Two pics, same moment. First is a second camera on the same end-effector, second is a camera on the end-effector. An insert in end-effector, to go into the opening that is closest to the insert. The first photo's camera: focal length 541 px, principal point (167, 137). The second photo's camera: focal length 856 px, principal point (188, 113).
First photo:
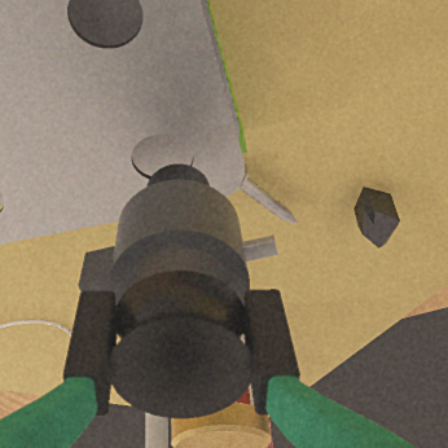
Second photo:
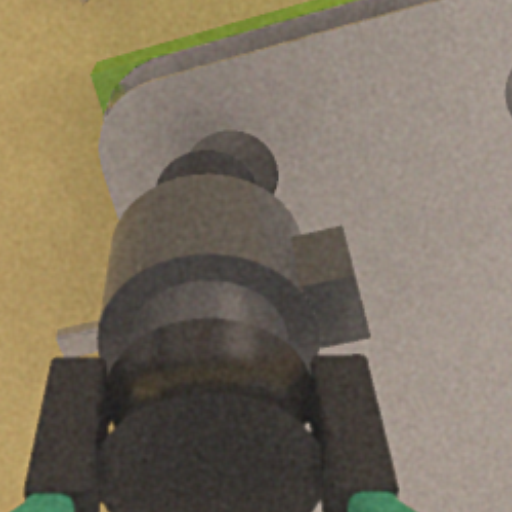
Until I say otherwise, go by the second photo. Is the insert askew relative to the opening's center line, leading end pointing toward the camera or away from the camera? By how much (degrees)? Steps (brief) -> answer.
Leading end at (206, 191)
50 mm back along its center line: (209, 401)
If it were straight, that would be at (211, 339)
The difference has a component of 66.7 px away from the camera
At about 6.92 px/mm, that's 66.7 / 6.92 = 9.6 mm
Its rear end leans asin(9.6 / 50) = 11° that way, so its leading end points toward the camera
Final answer: toward, 11°
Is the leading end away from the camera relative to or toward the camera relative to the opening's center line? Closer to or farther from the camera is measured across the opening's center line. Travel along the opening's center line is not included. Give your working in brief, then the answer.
The second photo: leading end at (206, 191), opening at (229, 176)
The first photo: leading end at (178, 189), opening at (162, 158)
Let g be the gap along the axis, d the offset away from the second photo's camera, and s the offset to the right in the second photo
s ≈ -4.7 mm
In the second photo it looks 2.2 mm out along the axis: 0.35 g + 0.94 d + 0.04 s = 2.2
In the first photo it looks 8.7 mm out along the axis: 0.66 g - 0.75 d + 0.09 s = 8.7
Solving: g = 11.7 mm, d = -1.8 mm
Final answer: toward
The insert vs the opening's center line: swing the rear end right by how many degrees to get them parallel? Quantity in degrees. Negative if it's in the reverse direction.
1
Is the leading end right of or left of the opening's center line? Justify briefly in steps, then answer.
Leading end at (206, 191), opening at (229, 176)
Gap along the axis ≈ 11.7 mm
Pushed straight in, it lands at (205, 169)
Its miss has a component of 24.1 px left
Scale that way ≈ 5.14 px/mm
Offset = 24.1 / 5.14 = 4.7 mm
Final answer: left
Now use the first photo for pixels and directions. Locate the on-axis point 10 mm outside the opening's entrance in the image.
(161, 181)
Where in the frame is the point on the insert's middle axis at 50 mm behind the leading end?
(180, 322)
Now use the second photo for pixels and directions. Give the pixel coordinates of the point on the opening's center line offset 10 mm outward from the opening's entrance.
(232, 195)
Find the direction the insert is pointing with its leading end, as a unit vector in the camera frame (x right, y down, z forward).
[0.01, -0.46, 0.89]
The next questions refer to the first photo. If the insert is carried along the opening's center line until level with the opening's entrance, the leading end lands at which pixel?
(178, 162)
